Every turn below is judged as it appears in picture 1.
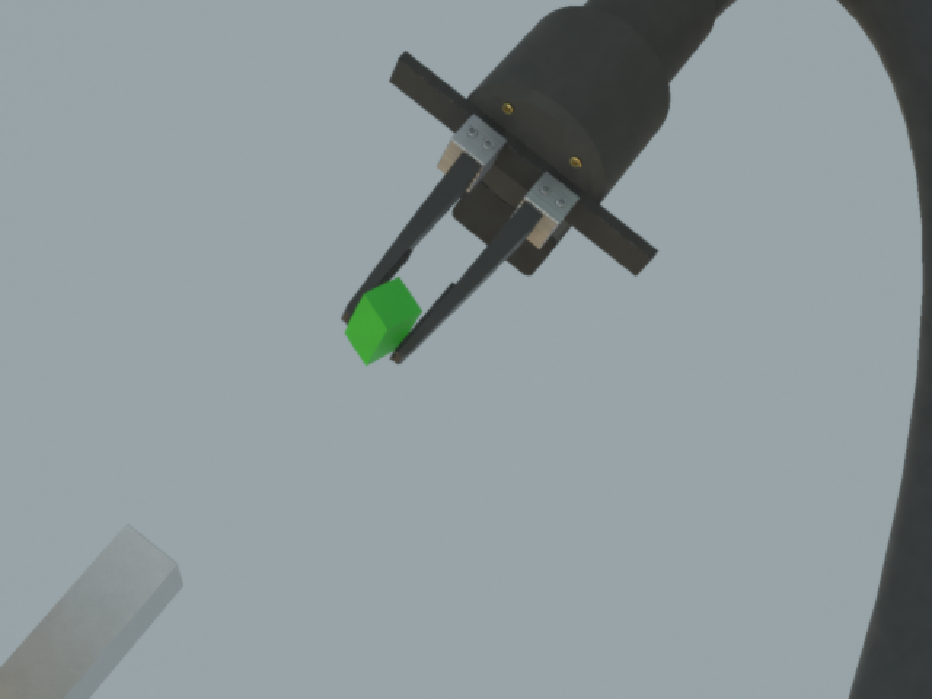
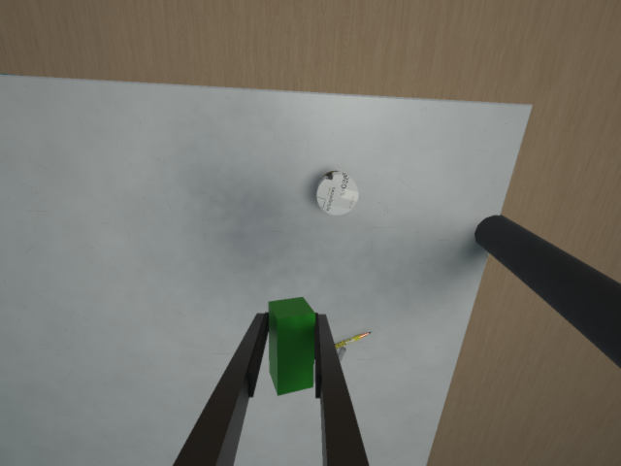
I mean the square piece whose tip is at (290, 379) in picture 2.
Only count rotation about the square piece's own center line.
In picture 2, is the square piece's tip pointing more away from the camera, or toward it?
Away
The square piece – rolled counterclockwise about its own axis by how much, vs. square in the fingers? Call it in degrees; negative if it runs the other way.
-20
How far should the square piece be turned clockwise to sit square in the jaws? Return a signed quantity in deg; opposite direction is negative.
-20
